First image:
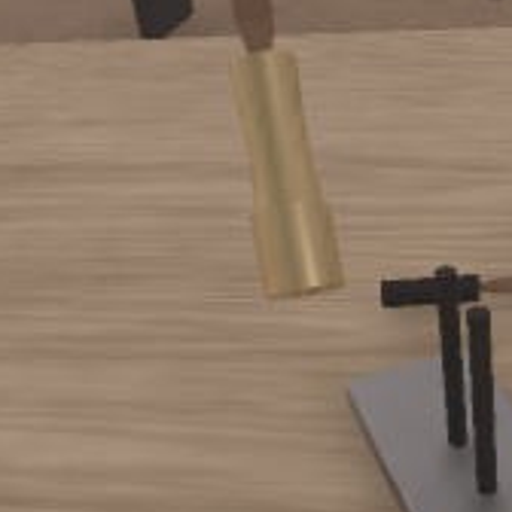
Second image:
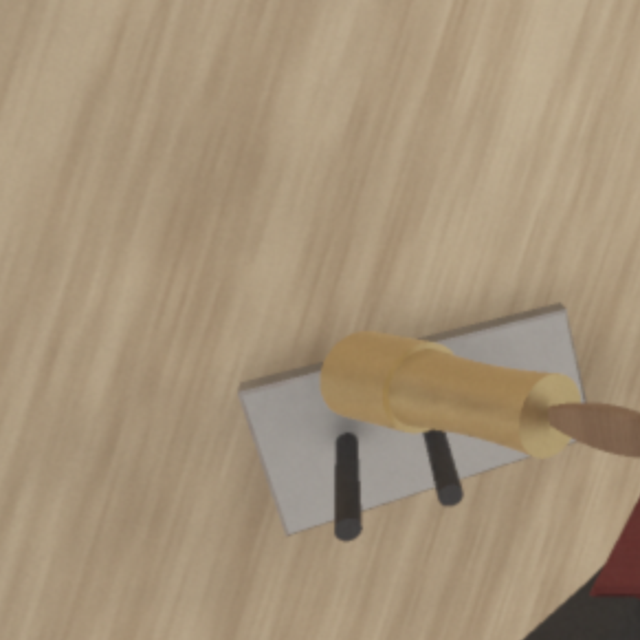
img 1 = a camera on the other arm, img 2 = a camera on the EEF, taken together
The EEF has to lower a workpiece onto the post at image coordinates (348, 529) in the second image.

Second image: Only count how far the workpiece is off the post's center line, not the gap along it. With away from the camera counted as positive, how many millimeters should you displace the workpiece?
35.0 mm
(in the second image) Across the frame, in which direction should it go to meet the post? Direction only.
left
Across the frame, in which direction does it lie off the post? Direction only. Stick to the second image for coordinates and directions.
right
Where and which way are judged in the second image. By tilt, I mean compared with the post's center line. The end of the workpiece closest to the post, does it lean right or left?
It leans left.
